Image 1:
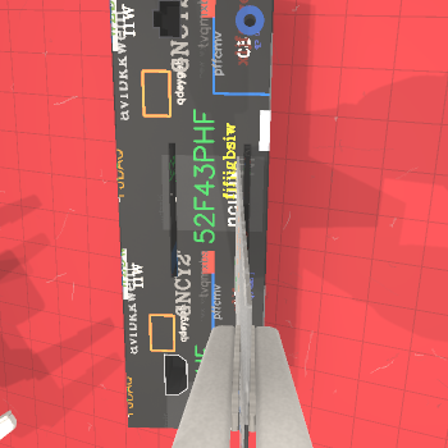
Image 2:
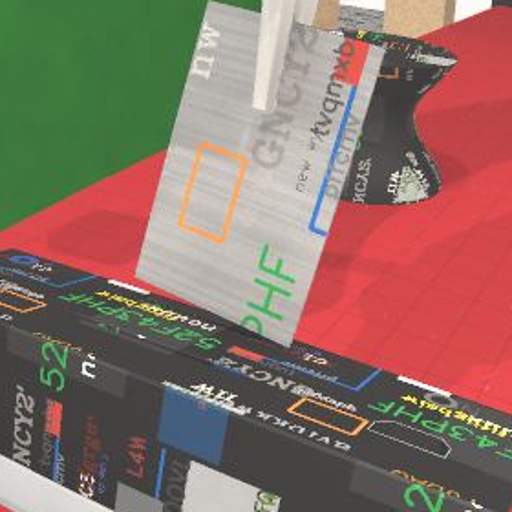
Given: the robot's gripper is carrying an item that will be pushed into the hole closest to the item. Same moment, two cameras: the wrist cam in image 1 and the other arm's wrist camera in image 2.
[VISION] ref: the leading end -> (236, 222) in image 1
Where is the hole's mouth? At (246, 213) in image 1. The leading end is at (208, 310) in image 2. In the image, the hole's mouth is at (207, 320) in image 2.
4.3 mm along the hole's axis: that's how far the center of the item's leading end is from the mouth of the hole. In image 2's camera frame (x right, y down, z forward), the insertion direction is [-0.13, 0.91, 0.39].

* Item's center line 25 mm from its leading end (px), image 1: (238, 257)
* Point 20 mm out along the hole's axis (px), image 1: (245, 233)
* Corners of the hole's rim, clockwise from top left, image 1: (244, 145), (250, 145), (247, 278), (242, 278)
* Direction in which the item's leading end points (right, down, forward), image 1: [-0.04, -0.31, 0.95]
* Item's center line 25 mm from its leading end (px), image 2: (232, 230)
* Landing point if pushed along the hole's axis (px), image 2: (206, 324)
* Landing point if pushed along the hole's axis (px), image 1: (237, 218)
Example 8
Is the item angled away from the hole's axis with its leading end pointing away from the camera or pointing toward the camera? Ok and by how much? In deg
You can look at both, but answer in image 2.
0 degrees
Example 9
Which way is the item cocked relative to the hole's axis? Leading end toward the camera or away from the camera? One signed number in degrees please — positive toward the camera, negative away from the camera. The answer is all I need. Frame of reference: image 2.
0
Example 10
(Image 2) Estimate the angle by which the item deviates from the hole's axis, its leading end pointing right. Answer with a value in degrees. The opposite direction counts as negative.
-7
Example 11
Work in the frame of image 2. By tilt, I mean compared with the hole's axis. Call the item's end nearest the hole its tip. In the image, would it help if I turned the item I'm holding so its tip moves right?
Yes
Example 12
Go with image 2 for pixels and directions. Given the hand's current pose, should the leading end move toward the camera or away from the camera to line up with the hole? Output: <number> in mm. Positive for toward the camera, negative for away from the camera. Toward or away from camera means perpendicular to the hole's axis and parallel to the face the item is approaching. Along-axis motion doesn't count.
-4
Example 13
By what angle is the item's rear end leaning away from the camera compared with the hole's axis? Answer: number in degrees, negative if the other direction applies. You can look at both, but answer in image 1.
+6
